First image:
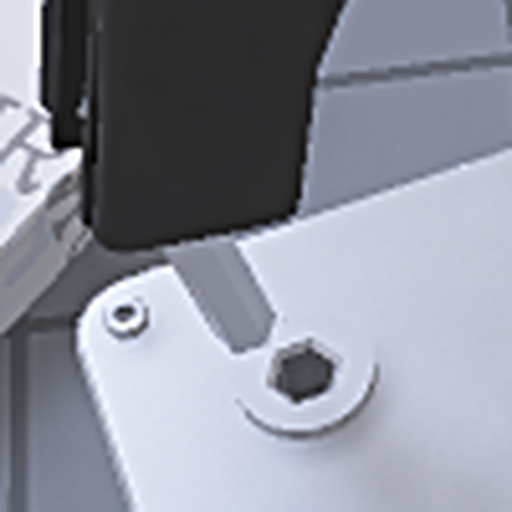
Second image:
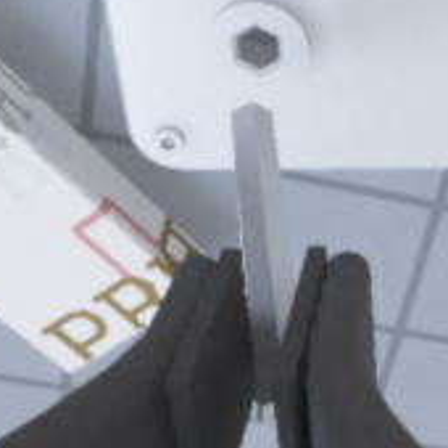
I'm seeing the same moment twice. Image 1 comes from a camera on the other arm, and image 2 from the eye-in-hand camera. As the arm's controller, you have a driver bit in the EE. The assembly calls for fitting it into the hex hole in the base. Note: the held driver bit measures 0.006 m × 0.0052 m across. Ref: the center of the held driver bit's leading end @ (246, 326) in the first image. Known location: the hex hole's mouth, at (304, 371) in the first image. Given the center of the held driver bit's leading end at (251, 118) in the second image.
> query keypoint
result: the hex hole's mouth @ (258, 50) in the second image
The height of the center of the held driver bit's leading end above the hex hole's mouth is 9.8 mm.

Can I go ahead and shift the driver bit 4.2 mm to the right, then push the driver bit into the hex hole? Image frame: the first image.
Not yet. Swing the driver bit's tail end 6° to the right and 10° further from the camera, pivoting on its tip. Turn it 6° anticlockwise, as seen from its tail end. Then make that move, and push it straight in.

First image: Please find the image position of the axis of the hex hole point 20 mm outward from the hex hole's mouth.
(274, 252)

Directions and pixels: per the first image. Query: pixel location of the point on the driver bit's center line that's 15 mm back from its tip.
(209, 262)

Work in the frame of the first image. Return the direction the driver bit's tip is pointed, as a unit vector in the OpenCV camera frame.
[0.07, 0.45, 0.89]

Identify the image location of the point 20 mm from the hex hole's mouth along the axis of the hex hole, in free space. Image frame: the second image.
(241, 133)

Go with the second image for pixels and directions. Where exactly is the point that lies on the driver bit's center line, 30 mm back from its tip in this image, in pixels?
(270, 290)

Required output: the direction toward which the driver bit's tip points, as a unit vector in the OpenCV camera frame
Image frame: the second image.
[-0.19, -0.73, 0.65]

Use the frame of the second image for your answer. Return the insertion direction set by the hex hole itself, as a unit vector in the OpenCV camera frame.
[-0.03, -0.65, 0.76]

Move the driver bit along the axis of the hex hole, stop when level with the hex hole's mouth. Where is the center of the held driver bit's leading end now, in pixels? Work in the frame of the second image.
(258, 79)

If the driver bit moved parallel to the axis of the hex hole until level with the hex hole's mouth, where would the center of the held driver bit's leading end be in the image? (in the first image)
(262, 383)
